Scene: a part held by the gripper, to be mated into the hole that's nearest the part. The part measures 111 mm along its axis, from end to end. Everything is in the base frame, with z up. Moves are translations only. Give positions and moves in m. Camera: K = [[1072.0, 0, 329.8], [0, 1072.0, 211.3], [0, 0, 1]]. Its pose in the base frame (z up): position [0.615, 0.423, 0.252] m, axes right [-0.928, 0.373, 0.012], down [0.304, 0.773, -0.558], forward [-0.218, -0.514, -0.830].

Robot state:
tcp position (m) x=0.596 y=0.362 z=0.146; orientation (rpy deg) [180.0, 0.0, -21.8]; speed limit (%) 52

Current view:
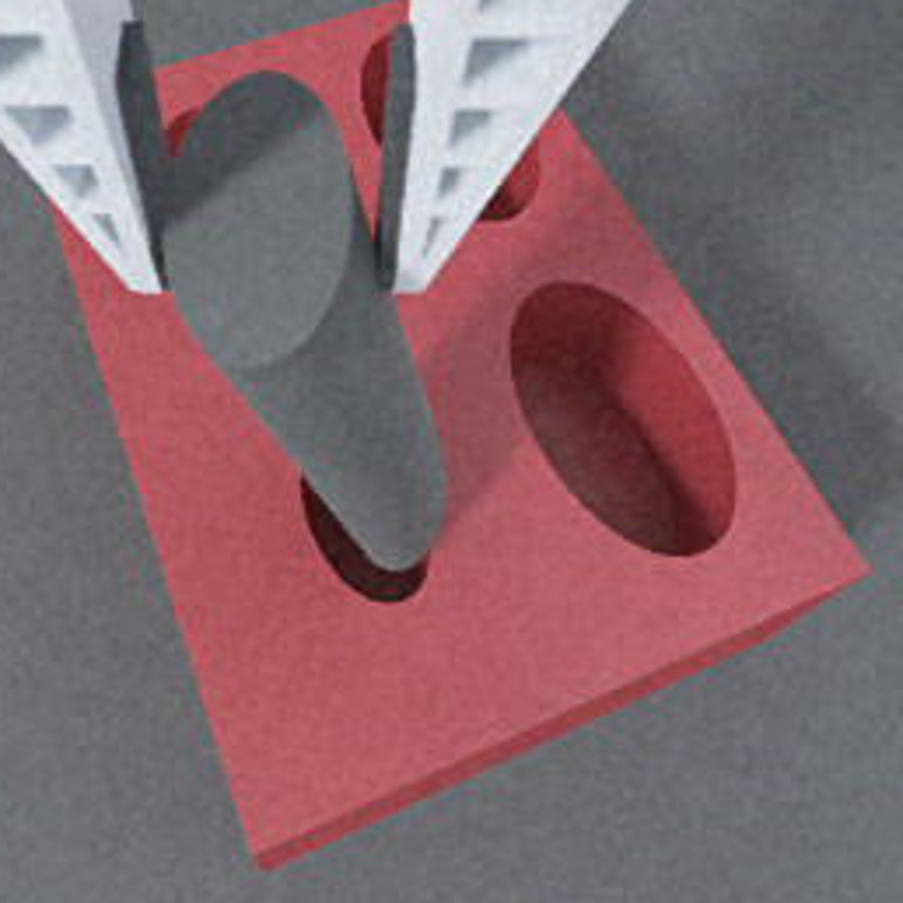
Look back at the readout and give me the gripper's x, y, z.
x=0.596 y=0.362 z=0.146
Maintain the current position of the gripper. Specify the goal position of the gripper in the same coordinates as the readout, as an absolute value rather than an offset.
x=0.596 y=0.362 z=0.146
